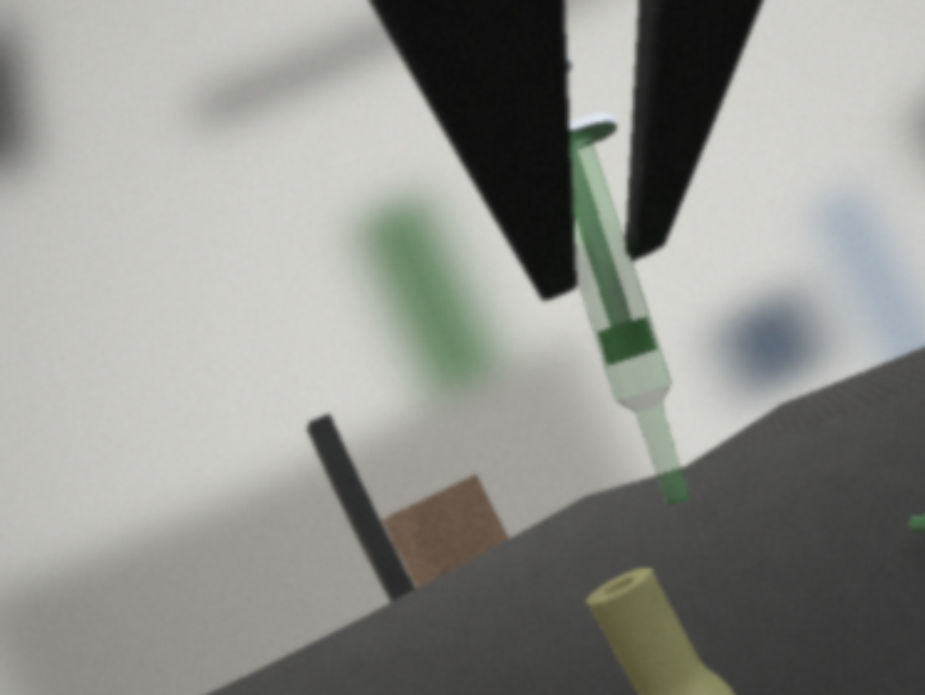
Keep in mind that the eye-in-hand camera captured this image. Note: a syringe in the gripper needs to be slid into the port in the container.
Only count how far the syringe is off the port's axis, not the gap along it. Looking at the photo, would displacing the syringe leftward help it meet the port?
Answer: Yes

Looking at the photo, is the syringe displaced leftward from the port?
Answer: No

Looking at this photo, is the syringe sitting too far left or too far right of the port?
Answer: It's sitting too far right.

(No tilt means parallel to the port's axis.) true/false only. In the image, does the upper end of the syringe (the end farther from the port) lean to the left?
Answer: false

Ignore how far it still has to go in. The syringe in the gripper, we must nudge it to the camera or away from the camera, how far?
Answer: To the camera, 9.4 mm.

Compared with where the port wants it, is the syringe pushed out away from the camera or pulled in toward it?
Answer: Pushed out
